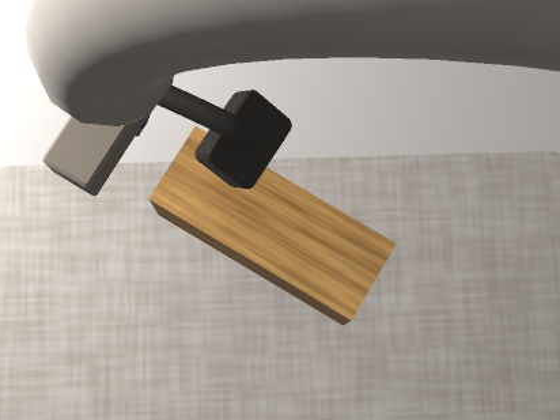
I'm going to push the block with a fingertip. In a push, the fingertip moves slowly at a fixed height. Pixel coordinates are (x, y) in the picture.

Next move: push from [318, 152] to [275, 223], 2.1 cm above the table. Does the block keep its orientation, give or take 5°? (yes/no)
yes
